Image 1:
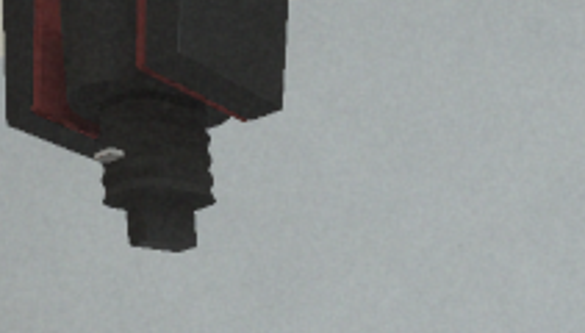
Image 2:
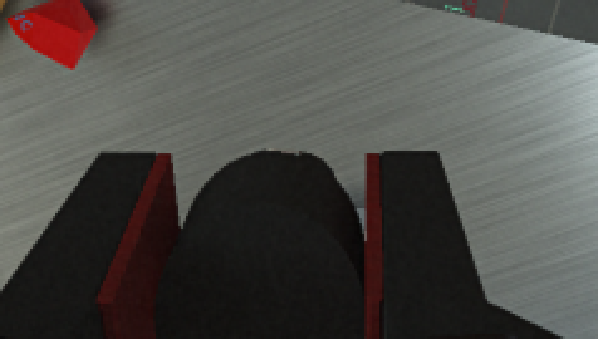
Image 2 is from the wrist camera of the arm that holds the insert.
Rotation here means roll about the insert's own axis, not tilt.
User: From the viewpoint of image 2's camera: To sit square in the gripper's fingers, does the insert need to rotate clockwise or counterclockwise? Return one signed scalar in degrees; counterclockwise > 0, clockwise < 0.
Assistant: 5
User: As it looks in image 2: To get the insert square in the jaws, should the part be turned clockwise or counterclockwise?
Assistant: Counterclockwise
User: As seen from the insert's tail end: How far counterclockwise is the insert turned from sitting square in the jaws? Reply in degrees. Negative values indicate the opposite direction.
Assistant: -5
